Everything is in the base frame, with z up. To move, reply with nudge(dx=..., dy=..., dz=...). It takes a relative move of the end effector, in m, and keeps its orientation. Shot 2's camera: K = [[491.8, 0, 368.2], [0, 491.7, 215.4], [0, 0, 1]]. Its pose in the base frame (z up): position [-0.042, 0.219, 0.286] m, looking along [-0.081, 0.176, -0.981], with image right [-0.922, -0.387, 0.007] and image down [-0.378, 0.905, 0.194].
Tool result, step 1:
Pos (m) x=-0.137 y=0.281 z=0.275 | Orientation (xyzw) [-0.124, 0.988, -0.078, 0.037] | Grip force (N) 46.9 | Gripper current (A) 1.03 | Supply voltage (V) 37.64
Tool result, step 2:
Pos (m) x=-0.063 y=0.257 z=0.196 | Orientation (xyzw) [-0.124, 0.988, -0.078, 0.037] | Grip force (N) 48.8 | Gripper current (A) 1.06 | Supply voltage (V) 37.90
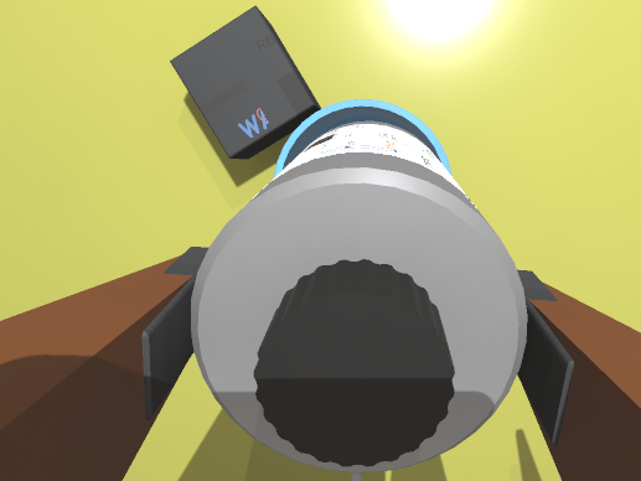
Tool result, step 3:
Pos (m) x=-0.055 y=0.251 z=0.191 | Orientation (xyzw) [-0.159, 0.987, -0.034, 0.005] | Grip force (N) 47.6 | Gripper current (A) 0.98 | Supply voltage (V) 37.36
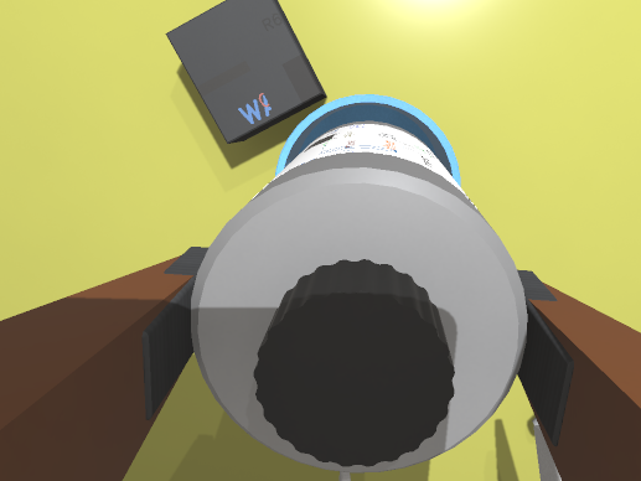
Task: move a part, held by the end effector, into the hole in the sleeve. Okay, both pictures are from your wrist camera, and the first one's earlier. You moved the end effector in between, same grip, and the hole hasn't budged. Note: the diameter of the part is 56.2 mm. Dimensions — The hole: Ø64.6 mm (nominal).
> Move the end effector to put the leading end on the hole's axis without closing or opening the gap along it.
nudge(dx=0.001, dy=-0.002, dz=0.000)
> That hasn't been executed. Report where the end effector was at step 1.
x=-0.137 y=0.281 z=0.275
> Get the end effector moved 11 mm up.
nudge(dx=0.000, dy=0.000, dz=0.011)
